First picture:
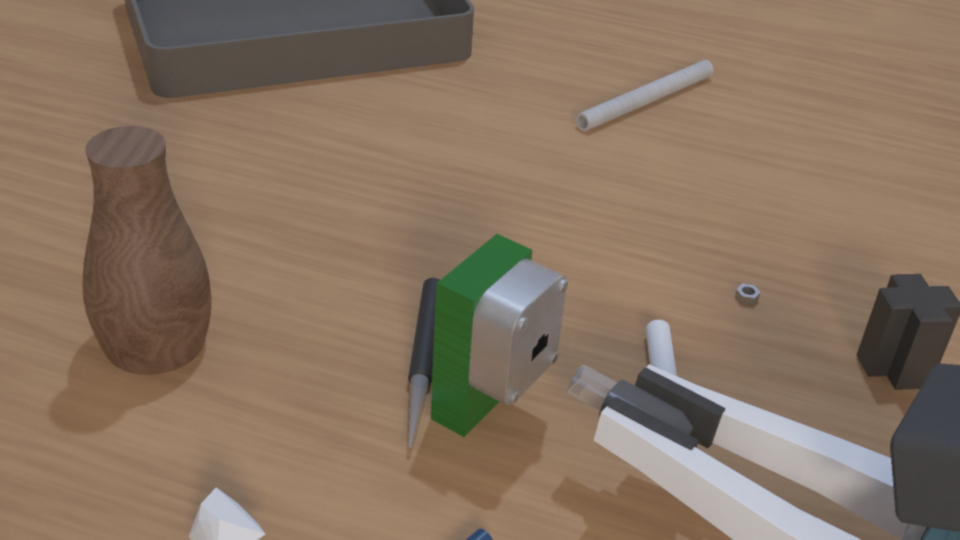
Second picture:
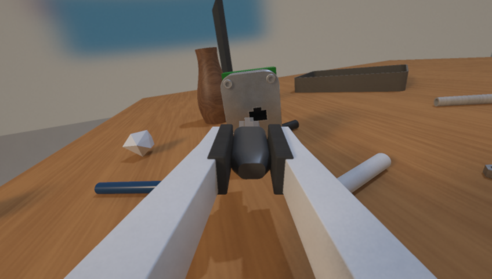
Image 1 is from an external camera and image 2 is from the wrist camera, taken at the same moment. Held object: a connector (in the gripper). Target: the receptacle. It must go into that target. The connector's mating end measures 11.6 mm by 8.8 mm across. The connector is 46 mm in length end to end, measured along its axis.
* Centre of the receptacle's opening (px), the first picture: (539, 347)
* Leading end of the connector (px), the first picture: (575, 378)
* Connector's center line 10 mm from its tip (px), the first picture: (598, 391)
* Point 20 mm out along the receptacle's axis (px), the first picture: (584, 369)
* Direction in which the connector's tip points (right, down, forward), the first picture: [-0.83, -0.44, 0.35]
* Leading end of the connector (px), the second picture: (248, 125)
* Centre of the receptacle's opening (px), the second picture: (258, 115)
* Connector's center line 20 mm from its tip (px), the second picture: (249, 140)
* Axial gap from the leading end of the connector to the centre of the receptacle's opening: 19.9 mm
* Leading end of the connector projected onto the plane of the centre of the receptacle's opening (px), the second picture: (249, 117)
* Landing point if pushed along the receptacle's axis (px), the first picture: (531, 356)
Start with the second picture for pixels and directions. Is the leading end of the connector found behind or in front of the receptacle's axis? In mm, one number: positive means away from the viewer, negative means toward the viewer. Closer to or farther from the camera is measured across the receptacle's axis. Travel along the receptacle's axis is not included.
0.6
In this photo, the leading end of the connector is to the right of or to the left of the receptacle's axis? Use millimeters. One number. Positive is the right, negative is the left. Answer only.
-6.2
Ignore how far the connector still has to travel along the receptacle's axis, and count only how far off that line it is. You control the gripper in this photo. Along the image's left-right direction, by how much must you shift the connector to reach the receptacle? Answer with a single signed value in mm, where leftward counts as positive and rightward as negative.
-6.2 mm
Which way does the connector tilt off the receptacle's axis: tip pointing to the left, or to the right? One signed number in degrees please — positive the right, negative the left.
-2
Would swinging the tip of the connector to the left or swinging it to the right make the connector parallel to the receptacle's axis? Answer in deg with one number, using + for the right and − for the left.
2
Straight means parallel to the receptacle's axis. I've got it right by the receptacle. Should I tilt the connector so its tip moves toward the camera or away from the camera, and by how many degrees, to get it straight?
Tip away from the camera, 5°
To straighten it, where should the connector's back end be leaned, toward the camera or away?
It should be leaned toward the camera.
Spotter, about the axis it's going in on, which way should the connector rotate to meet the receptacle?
Counterclockwise
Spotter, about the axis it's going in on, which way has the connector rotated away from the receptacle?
Clockwise
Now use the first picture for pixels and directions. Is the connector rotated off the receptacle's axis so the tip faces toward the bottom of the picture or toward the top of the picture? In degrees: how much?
2° up
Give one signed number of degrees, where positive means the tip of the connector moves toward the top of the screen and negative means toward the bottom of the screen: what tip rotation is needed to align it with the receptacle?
-2
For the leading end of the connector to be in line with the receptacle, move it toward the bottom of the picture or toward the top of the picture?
Up
